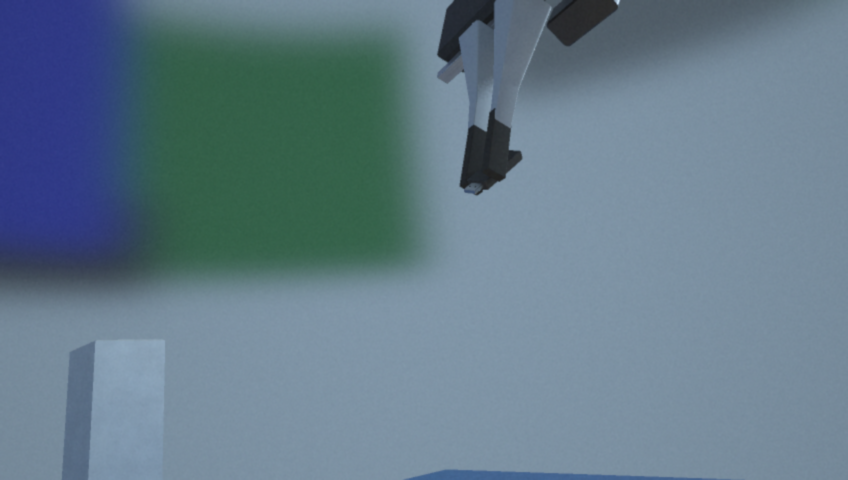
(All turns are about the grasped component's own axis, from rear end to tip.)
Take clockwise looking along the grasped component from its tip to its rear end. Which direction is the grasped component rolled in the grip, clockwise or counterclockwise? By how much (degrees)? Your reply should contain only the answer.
Clockwise, 28°
